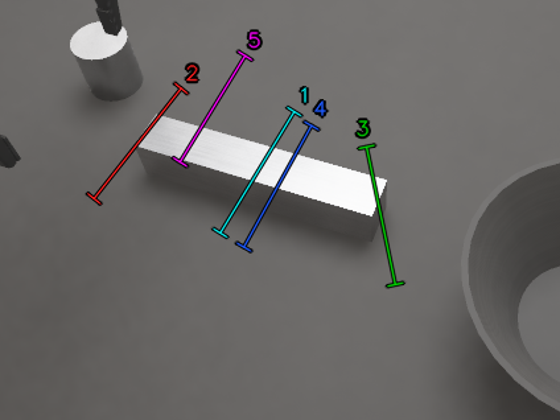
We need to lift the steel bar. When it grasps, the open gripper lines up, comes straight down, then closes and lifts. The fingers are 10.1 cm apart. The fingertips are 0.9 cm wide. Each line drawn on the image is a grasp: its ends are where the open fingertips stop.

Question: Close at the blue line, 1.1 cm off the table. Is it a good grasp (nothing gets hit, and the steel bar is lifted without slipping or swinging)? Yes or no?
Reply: Yes
